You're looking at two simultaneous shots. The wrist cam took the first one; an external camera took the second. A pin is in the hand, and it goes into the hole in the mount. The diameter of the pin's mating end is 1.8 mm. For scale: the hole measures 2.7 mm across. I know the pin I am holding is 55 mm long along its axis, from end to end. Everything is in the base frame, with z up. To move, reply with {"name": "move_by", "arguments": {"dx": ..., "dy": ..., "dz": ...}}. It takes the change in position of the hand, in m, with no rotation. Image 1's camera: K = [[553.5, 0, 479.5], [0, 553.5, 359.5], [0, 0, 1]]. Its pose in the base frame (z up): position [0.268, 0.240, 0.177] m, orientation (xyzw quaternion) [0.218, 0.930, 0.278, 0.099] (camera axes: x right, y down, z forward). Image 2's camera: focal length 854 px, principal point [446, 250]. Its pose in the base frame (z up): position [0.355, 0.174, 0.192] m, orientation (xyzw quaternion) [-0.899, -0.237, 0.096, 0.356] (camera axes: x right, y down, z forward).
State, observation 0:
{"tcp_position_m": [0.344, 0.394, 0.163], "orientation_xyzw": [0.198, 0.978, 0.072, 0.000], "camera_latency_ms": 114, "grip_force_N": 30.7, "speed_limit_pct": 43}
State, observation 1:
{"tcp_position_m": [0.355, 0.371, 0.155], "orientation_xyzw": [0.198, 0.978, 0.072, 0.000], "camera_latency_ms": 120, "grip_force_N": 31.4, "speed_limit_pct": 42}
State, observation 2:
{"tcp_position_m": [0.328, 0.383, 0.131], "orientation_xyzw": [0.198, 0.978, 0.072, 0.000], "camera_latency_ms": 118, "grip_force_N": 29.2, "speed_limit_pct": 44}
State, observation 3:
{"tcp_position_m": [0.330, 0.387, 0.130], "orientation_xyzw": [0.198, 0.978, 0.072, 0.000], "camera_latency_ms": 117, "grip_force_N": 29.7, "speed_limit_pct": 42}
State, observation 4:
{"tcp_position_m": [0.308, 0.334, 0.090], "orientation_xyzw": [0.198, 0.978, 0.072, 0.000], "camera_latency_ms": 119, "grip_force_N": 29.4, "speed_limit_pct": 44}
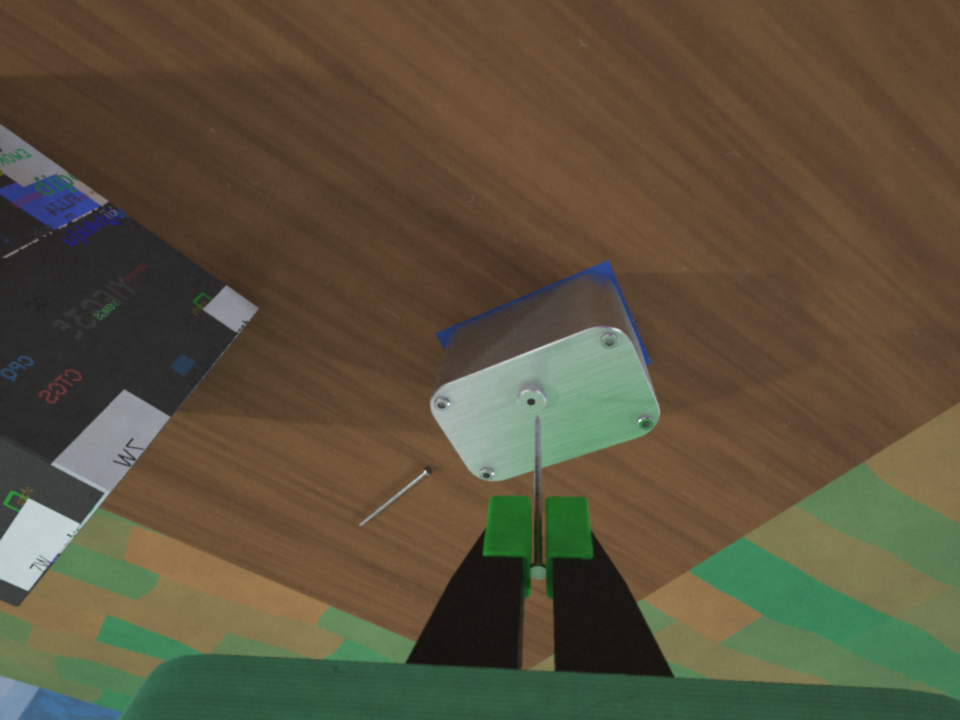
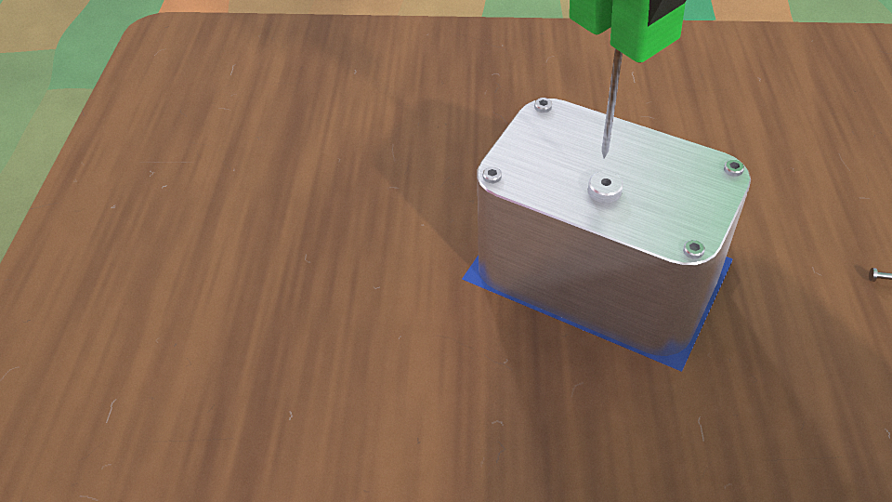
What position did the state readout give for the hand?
[0.308, 0.334, 0.090]
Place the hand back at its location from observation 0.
{"name": "move_by", "arguments": {"dx": 0.036, "dy": 0.060, "dz": 0.073}}
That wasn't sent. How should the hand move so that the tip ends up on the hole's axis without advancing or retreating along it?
{"name": "move_by", "arguments": {"dx": 0.002, "dy": -0.001, "dz": 0.000}}
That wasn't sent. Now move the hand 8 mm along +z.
{"name": "move_by", "arguments": {"dx": 0.000, "dy": 0.000, "dz": 0.008}}
